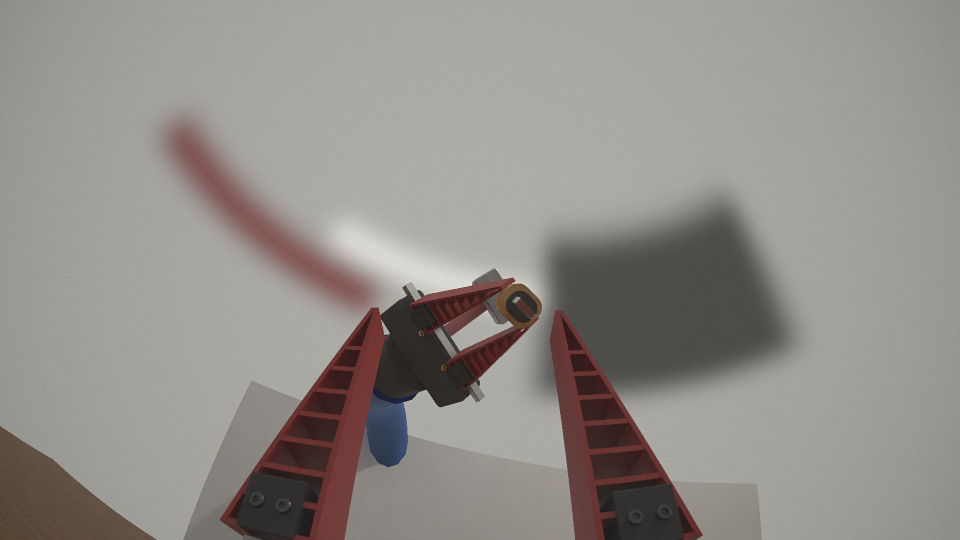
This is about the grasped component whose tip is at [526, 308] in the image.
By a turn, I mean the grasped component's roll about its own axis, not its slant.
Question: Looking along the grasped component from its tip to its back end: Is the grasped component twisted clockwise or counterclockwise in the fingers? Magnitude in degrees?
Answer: counterclockwise, 12°
